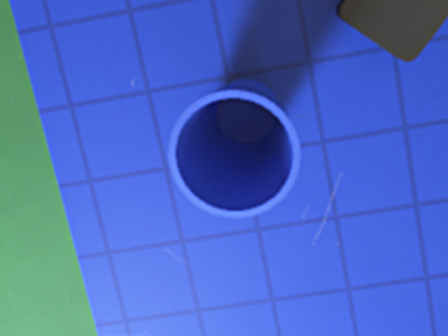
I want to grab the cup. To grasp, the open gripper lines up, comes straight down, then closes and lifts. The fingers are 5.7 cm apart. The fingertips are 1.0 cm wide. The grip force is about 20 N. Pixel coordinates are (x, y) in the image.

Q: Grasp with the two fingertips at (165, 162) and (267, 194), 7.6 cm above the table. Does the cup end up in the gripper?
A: No
